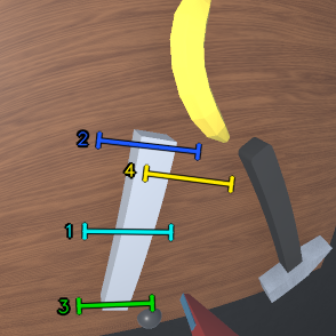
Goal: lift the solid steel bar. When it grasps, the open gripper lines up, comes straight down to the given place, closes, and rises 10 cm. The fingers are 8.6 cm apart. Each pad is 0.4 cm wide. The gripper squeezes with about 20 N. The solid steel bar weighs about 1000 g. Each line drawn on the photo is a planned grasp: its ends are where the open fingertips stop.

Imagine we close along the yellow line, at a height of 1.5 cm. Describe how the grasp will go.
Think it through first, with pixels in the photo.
Open fingertips: [145, 173] and [231, 184]
Way in: a finger hits the solid steel bar at [147, 179].
Answer: A finger hits the solid steel bar on the way in.
